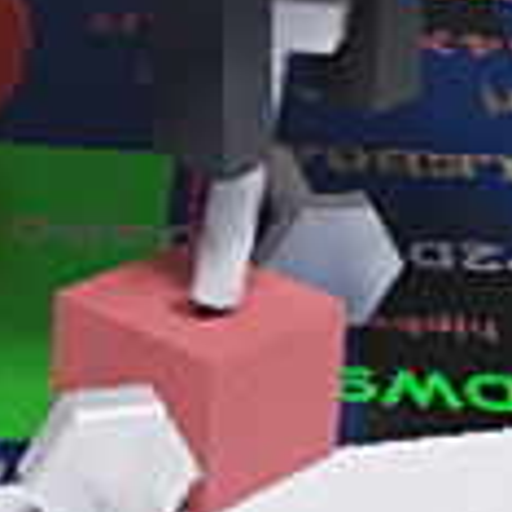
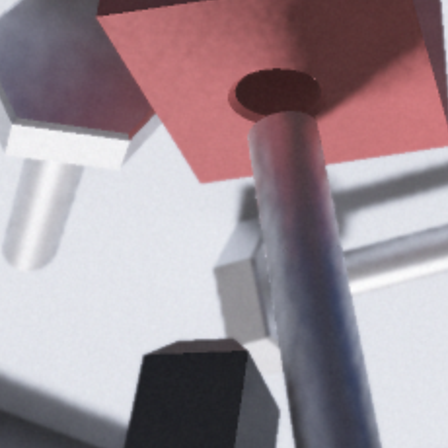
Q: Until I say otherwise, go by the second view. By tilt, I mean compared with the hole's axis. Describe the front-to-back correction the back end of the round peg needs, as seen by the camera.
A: Leaning away from the camera
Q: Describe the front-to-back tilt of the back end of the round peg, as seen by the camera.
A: Leaning toward the camera
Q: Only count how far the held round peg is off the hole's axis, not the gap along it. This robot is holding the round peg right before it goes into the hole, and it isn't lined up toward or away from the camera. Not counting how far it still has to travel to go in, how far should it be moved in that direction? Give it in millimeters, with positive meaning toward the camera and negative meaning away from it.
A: +3 mm
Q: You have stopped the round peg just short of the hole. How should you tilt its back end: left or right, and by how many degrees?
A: Left, 9.5°
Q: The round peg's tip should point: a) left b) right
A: b
